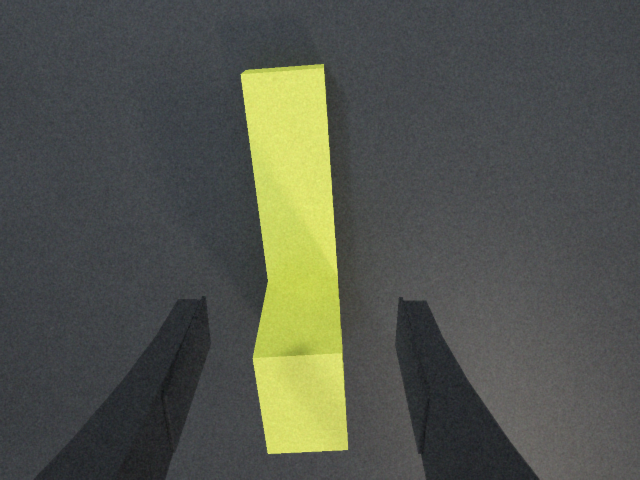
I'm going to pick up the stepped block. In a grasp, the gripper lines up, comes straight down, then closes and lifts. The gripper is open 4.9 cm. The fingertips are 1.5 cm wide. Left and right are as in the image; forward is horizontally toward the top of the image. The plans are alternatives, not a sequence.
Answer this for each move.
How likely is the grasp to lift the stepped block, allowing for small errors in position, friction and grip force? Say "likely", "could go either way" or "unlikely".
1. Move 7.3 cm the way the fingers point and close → unlikely
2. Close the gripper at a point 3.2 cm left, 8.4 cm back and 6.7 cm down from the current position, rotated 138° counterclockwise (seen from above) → unlikely
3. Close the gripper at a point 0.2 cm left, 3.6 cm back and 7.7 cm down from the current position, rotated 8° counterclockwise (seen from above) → likely
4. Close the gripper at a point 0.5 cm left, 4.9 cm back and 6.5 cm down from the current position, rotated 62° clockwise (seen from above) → unlikely
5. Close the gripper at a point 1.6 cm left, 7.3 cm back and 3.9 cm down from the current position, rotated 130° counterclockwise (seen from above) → unlikely
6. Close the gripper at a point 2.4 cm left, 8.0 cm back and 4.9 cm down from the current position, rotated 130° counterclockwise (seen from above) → unlikely
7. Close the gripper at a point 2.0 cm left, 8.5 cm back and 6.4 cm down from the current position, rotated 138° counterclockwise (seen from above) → unlikely
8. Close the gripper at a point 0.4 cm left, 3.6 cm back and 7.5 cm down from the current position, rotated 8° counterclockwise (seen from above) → likely
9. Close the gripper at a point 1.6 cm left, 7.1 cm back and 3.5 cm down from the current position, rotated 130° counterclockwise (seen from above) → unlikely
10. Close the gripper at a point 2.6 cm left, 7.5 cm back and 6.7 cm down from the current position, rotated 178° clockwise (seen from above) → unlikely
